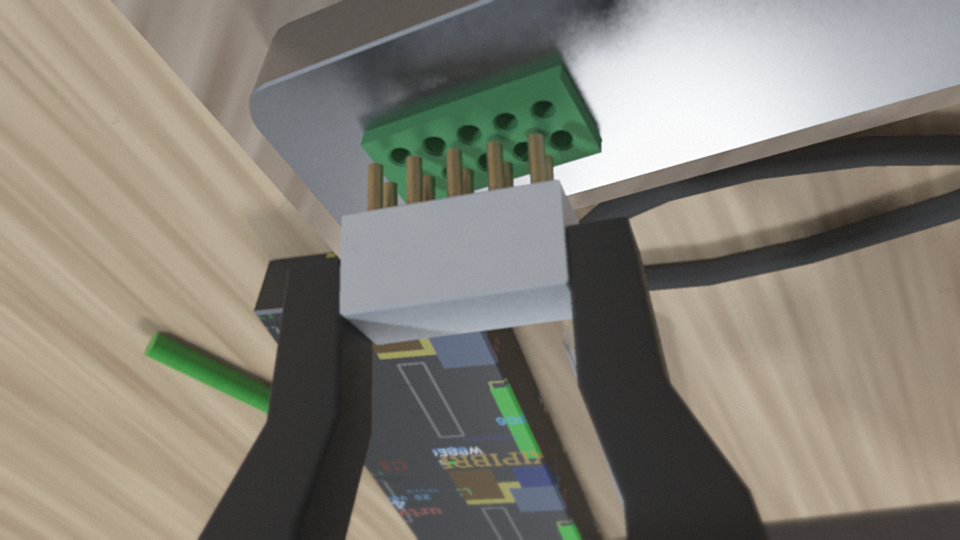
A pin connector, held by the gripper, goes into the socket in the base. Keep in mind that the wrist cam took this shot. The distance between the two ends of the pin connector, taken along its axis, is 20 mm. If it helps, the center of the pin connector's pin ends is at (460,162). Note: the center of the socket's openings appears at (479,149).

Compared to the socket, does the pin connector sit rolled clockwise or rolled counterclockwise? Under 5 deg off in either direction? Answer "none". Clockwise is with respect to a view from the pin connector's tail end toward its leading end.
Clockwise
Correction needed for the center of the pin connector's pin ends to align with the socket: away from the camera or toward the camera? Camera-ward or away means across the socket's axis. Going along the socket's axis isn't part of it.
Away
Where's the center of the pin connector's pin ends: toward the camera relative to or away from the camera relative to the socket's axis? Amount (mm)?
Toward, 0.8 mm
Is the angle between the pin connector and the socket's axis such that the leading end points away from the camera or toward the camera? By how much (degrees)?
Toward, 16 deg
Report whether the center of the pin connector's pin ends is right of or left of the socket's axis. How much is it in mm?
Left, 2.1 mm
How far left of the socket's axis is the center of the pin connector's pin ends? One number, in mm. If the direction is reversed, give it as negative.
2.1
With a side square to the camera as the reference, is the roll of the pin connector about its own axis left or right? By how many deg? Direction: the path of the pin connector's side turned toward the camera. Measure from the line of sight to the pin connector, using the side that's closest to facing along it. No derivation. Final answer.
Left, 16 deg
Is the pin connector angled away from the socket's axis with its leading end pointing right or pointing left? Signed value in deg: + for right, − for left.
-10
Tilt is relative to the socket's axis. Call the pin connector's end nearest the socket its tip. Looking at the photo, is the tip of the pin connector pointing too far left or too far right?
It's pointing too far left.
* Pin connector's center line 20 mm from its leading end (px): (465,313)
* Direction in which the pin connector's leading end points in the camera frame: [-0.04, -0.91, 0.40]
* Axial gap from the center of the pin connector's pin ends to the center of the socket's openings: 3.8 mm
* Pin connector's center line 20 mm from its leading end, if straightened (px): (438,287)
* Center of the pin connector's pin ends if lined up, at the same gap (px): (476,169)
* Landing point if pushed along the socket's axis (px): (463,141)
